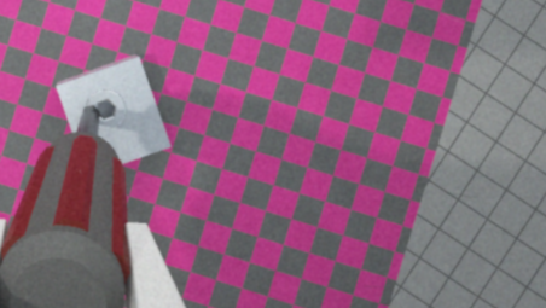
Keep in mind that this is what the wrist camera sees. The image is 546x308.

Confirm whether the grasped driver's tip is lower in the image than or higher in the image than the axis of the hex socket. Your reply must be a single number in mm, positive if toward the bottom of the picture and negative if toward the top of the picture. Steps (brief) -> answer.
Tip at (90, 113), hex socket at (105, 110)
Gap along the axis ≈ 0.5 mm
Pushed straight in, it lands at (90, 113)
Its miss has a component of 3.4 px toward the bottom of the picture
Scale that way ≈ 2.71 px/mm
Offset = 3.4 / 2.71 = 1.3 mm
=> 1.3

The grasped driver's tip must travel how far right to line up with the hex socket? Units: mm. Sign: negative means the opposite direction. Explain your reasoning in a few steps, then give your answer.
Tip at (90, 113), hex socket at (105, 110)
Gap along the axis ≈ 0.5 mm
Pushed straight in, it lands at (90, 113)
Its miss has a component of 14.8 px left
Scale that way ≈ 2.7 px/mm
Offset = 14.8 / 2.7 = 5.5 mm
=> 5.5

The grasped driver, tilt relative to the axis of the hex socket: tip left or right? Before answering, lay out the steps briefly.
Tip at (90, 113)
50 mm back along its center line: (83, 157)
If it were straight, that would be at (93, 140)
The difference has a component of 10.7 px left
At about 3.54 px/mm, that's 10.7 / 3.54 = 3.0 mm
Its rear end leans asin(3.0 / 50) = 3° that way, so its tip points right
=> right

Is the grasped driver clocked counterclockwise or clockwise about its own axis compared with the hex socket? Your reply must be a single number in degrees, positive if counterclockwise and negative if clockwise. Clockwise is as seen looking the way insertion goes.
-6

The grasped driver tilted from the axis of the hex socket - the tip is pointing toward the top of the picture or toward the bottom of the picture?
up
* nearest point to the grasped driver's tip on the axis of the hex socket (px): (105, 110)
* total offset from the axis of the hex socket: 5.6 mm
